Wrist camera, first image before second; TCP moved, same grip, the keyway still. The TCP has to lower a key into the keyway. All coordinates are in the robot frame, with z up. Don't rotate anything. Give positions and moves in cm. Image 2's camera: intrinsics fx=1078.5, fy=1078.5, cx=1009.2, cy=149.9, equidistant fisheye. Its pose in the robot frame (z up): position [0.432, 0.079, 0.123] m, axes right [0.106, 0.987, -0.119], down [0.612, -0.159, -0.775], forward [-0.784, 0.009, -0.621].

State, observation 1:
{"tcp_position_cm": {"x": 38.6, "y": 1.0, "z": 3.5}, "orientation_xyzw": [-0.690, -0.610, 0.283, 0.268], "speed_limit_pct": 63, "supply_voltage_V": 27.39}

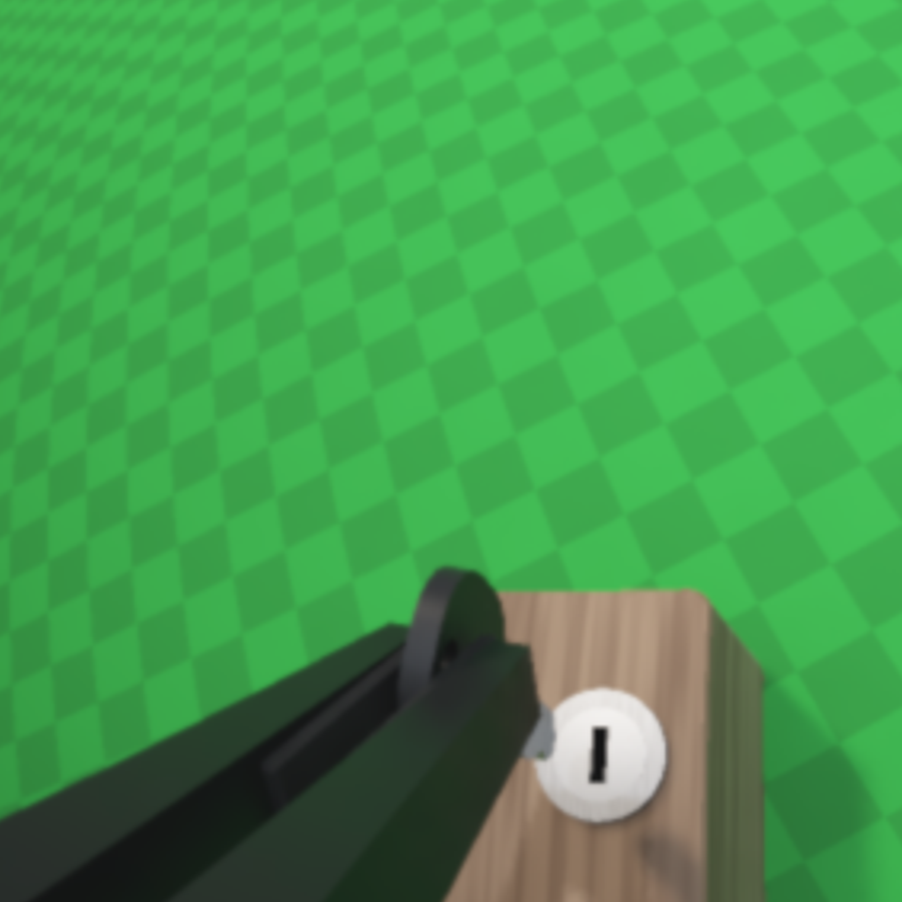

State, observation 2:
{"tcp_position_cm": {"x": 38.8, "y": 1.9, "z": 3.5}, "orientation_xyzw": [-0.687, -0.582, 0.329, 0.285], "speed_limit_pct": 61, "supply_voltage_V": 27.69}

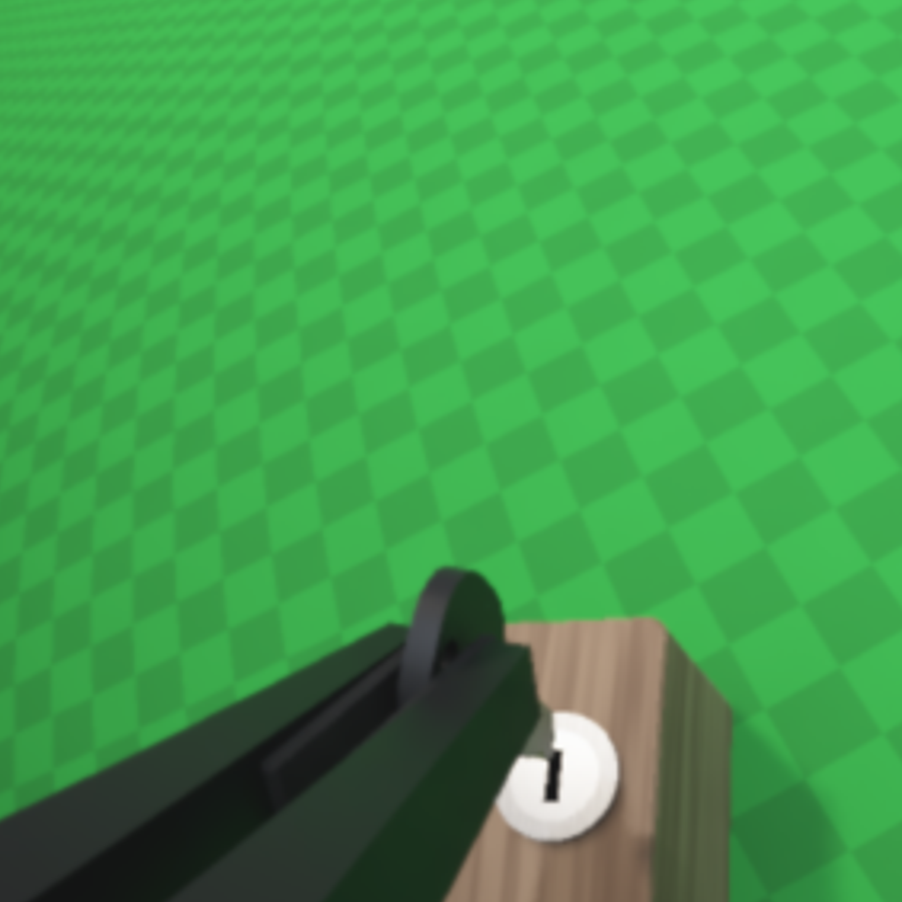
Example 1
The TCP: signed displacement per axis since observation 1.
{"x": 0.2, "y": 0.9, "z": 0.0}

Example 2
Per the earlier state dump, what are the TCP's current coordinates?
{"x": 38.8, "y": 1.9, "z": 3.5}
